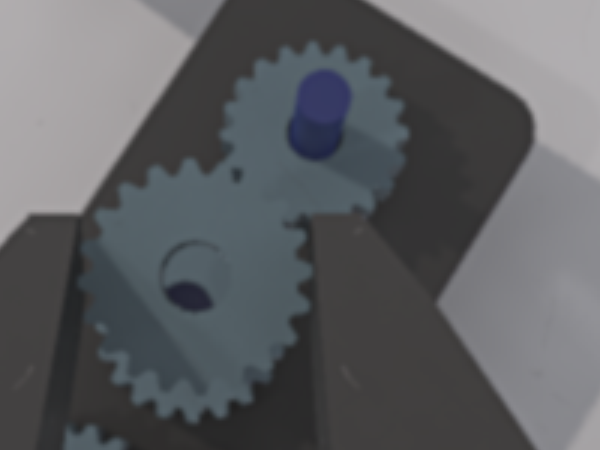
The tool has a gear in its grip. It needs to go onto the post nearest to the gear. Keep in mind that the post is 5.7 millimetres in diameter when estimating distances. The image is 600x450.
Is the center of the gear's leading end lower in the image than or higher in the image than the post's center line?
higher
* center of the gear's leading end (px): [197, 278]
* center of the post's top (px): [185, 309]
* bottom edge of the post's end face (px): [184, 337]
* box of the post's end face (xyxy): [156, 280, 213, 337]
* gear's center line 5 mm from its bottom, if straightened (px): [196, 273]
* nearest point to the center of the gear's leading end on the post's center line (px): [183, 305]
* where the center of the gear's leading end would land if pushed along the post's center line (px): [198, 283]
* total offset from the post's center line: 3.0 mm
